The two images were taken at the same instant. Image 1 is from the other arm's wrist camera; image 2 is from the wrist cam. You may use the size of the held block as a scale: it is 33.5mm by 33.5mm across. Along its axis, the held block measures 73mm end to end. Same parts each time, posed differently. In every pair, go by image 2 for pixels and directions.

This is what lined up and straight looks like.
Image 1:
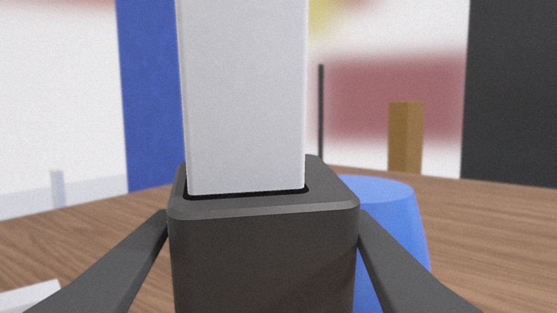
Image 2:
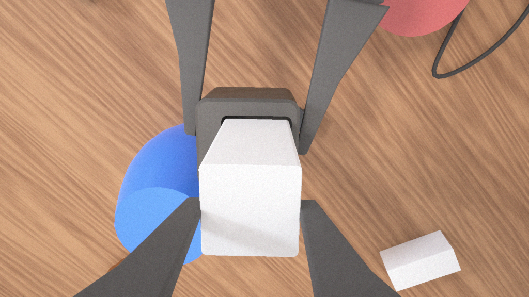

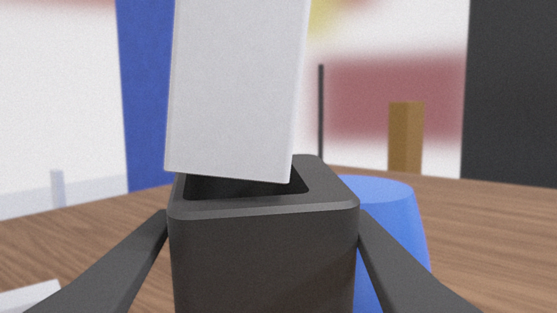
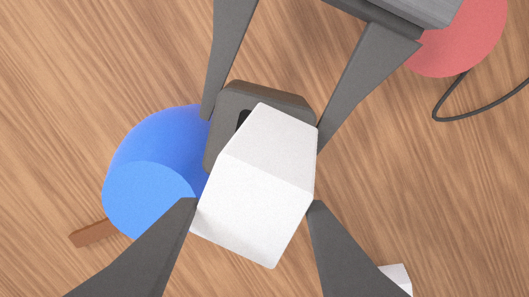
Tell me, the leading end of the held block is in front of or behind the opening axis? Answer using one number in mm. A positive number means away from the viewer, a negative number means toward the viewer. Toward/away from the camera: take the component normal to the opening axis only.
-4.4

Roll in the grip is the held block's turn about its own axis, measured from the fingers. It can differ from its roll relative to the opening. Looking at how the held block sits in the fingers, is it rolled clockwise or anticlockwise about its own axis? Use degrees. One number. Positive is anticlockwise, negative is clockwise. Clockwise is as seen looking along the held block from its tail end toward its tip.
-22

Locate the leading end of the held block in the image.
[275, 143]
